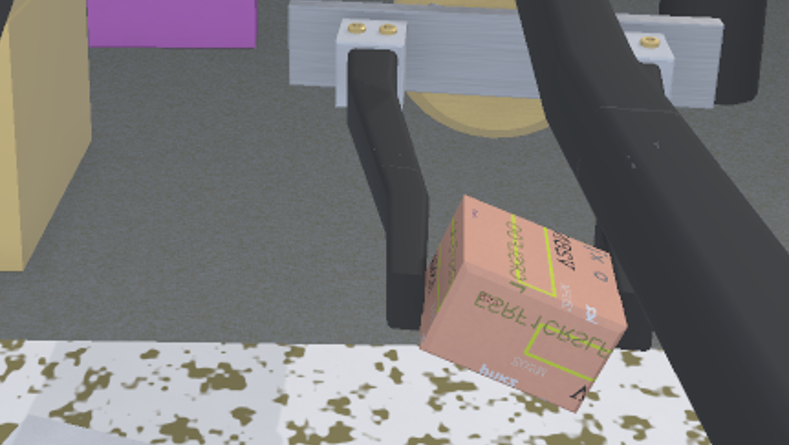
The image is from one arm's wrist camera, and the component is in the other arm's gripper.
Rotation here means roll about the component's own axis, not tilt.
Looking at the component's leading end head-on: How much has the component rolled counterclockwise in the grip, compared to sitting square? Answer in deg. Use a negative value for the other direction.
-21
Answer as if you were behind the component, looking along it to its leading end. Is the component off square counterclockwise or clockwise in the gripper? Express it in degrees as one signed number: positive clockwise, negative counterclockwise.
-21
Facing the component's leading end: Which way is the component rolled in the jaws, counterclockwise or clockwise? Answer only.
clockwise
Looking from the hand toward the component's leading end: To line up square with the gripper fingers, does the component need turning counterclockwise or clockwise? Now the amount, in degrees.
clockwise, 21 deg
